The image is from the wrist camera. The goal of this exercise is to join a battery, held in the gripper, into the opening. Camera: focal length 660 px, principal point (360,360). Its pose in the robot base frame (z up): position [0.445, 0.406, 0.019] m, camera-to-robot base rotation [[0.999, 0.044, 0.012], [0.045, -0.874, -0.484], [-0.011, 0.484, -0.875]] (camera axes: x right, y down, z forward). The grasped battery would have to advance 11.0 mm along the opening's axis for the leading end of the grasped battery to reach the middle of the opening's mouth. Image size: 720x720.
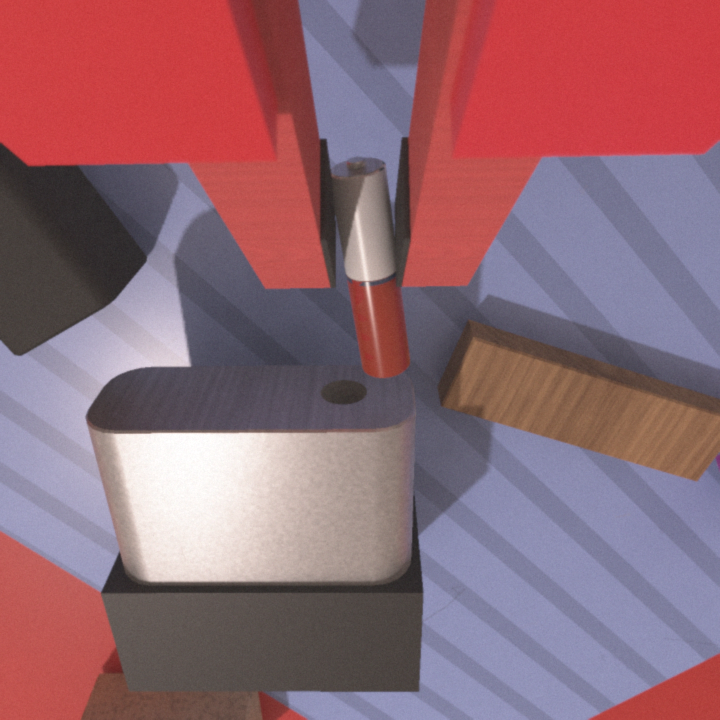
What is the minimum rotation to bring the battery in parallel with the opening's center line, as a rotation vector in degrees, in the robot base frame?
[-6, 0, -7]

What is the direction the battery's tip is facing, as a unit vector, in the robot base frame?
[0.19, -0.98, -0.10]

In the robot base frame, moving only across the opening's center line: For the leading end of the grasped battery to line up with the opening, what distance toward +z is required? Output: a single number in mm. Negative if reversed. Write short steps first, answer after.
Move to the right ≈ -9.7 mm, along [1.00, 0.06, -0.01]
Move further from the camera ≈ 6.7 mm, along [-0.01, 0.00, -1.00]
z: -9.7 × -0.01 + 6.7 × -1.0 = -6.6 mm
So: -6.6

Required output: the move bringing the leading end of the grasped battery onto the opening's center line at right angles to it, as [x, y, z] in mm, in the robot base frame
[-9.7, -0.6, -6.6]

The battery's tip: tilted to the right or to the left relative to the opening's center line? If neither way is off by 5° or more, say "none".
right

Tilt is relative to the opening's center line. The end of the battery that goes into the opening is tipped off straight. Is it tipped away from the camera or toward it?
away

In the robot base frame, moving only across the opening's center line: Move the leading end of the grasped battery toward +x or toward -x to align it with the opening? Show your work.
Move to the right ≈ -9.7 mm, along [1.00, 0.06, -0.01]
Move further from the camera ≈ 6.7 mm, along [-0.01, 0.00, -1.00]
x: -9.7 × 1.0 + 6.7 × -0.01 = -9.8 mm
So: -x

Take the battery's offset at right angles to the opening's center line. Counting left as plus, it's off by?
-9.7 mm

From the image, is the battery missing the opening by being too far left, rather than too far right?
No

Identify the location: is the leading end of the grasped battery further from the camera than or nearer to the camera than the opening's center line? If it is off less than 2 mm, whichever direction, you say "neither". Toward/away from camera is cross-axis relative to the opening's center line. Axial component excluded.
nearer

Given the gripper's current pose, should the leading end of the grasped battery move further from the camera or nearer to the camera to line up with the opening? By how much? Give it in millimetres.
6.7 mm further
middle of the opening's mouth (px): (343,391)
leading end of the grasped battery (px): (386,364)
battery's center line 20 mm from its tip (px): (374,283)
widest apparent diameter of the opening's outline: 47 px
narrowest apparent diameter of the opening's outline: 24 px
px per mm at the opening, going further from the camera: 2.2
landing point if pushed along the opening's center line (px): (386,407)
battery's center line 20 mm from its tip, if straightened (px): (386,278)
